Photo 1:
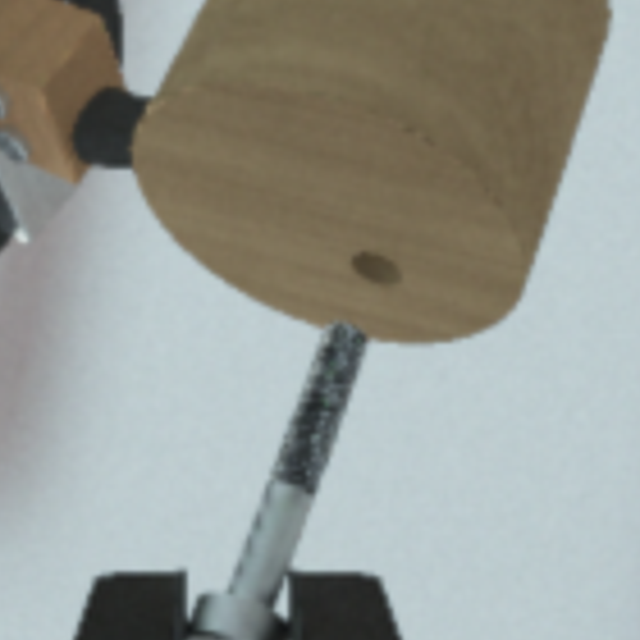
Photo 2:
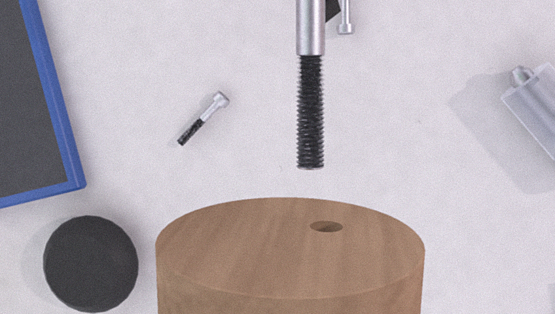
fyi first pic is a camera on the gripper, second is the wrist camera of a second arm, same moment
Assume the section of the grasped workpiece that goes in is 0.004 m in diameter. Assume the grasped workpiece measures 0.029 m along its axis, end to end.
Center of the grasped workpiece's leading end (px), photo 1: (347, 334)
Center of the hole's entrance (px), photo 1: (376, 269)
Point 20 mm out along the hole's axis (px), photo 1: (294, 469)
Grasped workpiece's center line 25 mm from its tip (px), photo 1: (248, 606)
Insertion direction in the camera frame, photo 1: [0.36, -0.75, 0.55]
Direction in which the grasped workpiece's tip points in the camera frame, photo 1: [0.32, -0.75, 0.58]
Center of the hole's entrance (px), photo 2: (326, 226)
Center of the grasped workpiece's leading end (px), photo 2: (310, 167)
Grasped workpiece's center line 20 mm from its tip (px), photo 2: (310, 18)
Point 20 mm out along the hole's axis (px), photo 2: (331, 82)
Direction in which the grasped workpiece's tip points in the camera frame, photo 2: [0.01, 0.98, 0.18]
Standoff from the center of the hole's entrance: 0.008 m
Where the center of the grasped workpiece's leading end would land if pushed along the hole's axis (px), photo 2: (308, 224)
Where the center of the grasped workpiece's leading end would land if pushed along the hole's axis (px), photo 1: (379, 253)
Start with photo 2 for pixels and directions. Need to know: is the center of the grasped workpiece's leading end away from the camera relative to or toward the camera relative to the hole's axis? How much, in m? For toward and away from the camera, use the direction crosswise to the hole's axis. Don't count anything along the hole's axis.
Away, 0.001 m
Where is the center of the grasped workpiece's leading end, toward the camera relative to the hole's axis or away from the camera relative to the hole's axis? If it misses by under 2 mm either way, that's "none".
none
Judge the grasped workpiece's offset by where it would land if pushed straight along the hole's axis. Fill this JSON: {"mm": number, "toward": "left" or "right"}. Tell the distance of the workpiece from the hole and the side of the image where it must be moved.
{"mm": 2, "toward": "right"}
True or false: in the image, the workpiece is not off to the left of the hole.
False
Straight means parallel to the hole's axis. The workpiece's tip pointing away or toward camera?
toward
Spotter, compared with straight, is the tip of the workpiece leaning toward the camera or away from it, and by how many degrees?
Toward the camera, 3°
